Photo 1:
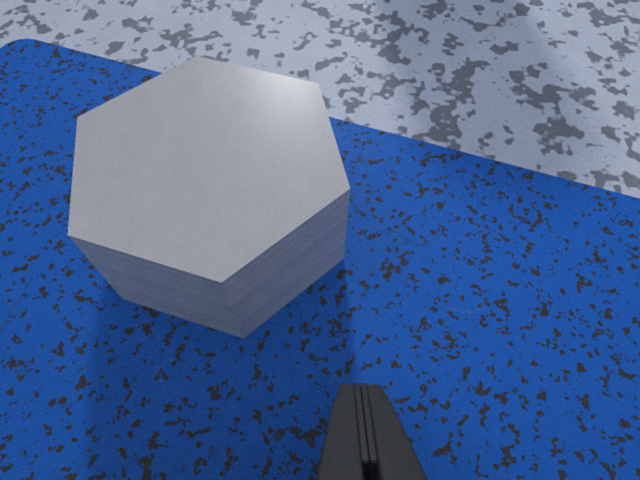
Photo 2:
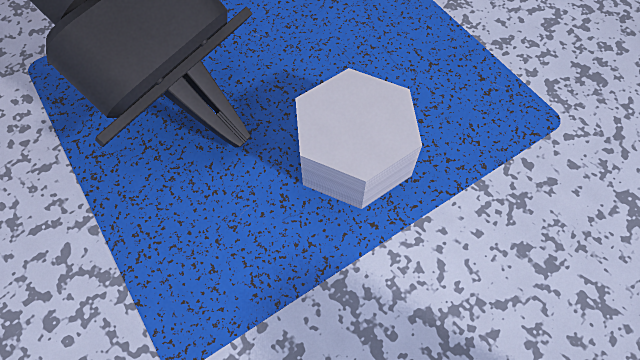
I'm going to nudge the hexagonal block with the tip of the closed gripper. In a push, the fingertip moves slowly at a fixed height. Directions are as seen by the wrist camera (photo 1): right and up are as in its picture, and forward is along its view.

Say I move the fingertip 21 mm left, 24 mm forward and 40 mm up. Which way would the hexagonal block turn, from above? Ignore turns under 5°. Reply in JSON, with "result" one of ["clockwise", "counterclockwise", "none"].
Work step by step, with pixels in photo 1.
The push goes from (359, 396) to (281, 236).
In photo 1, it goes mostly up.
The center of mass is at (219, 192). Projected to the push's height, it's at (223, 208).
The push's line passes right of the center of mass.
Pushing up, right of the center of mass, turns it counterclockwise.
Answer: {"result": "counterclockwise"}

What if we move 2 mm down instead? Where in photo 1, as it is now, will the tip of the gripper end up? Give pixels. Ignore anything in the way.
(359, 404)

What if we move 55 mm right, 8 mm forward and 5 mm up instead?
(565, 367)
